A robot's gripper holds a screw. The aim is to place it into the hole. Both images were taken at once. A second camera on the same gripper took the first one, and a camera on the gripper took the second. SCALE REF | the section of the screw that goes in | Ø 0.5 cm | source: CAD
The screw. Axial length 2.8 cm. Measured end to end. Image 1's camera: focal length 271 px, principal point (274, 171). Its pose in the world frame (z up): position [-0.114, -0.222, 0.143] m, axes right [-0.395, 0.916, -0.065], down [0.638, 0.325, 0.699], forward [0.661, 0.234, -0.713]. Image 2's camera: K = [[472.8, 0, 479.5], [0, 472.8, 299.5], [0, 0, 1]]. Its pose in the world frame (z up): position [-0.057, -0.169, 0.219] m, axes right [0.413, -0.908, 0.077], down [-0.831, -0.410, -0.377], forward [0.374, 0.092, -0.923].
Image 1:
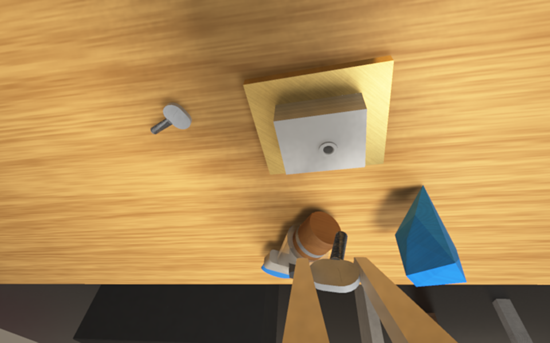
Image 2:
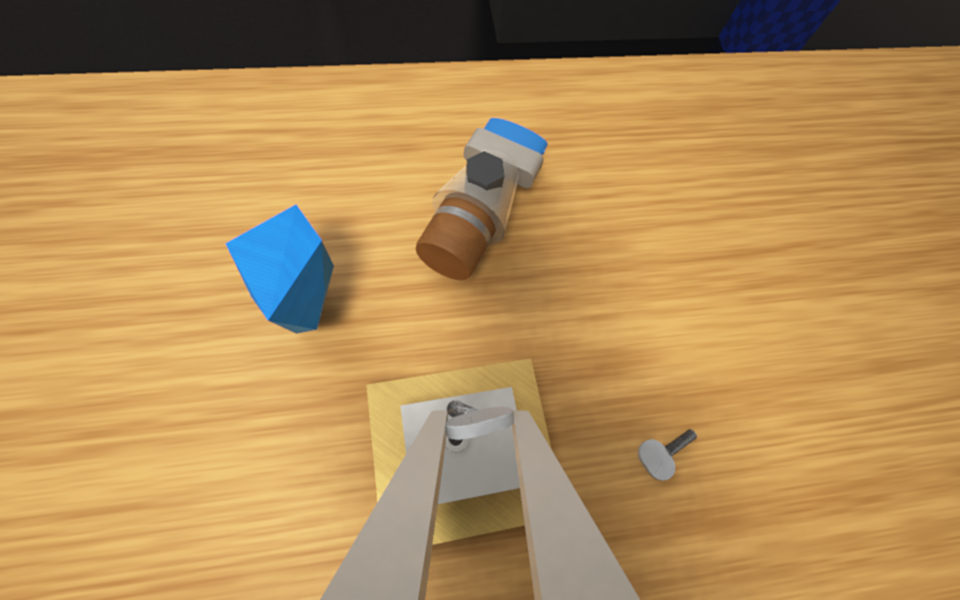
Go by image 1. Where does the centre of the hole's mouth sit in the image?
(328, 150)
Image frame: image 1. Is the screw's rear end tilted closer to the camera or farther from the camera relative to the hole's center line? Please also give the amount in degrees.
closer, 21°
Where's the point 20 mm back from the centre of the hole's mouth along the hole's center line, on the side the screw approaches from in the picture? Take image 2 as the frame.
(457, 432)
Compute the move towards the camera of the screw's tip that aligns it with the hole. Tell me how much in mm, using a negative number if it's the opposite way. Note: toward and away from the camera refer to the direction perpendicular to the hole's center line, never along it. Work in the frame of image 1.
3.5
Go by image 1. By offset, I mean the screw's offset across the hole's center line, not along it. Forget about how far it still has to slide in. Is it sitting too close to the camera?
No
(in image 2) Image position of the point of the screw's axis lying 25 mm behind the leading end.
(484, 424)
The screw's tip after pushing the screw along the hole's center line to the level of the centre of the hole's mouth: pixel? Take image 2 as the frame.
(450, 429)
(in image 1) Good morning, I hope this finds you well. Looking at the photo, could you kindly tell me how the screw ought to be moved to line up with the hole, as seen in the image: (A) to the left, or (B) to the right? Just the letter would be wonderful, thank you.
A
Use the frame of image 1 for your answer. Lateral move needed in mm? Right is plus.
-1.3 mm
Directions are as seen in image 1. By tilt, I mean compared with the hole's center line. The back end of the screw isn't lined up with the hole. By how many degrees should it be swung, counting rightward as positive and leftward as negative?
+12°
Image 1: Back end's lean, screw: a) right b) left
b
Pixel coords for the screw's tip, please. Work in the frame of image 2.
(454, 408)
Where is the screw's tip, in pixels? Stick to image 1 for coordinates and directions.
(341, 235)
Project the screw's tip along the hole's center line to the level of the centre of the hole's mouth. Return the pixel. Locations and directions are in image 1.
(331, 154)
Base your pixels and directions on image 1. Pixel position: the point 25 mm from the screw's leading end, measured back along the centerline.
(331, 282)
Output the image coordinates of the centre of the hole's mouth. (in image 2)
(456, 438)
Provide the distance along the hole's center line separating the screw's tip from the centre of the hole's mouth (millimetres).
50.5 mm
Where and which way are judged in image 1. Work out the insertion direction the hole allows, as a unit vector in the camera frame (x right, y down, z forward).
[0.07, -0.70, 0.71]
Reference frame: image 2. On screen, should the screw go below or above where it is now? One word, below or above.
below
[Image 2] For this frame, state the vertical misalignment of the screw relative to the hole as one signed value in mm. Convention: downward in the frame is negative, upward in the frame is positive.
+3.2 mm
